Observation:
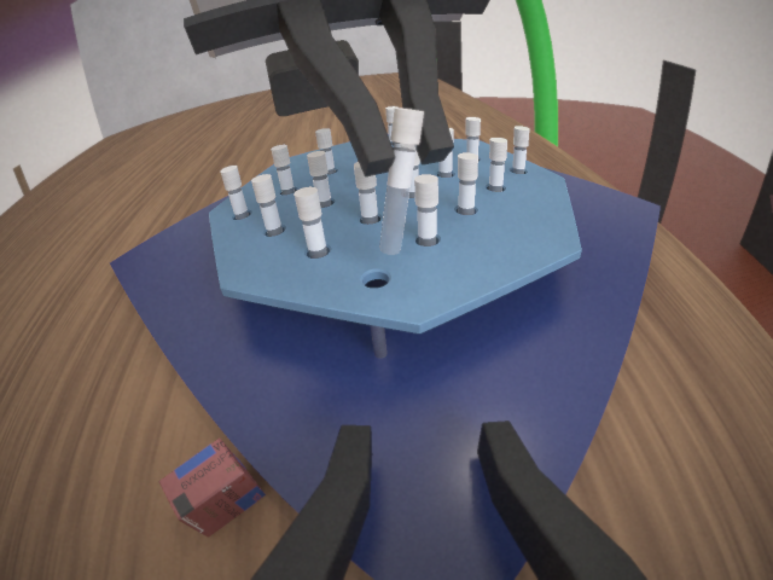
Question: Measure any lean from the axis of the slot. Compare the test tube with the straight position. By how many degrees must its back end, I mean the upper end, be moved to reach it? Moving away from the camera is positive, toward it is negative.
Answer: -7.8°
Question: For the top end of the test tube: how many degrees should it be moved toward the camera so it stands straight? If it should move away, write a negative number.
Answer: +7.8°
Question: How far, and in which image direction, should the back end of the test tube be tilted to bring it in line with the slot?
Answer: 11.5° to the left
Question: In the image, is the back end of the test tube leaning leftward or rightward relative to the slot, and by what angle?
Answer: Rightward, 11.5°
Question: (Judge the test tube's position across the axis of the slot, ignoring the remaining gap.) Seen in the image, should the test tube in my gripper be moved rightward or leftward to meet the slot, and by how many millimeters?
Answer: Leftward, 6.4 mm
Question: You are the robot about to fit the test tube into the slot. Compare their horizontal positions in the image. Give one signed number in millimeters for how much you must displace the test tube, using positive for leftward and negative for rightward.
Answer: +6.4 mm
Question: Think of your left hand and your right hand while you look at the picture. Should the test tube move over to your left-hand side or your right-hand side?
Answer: It should move over to the left-hand side.
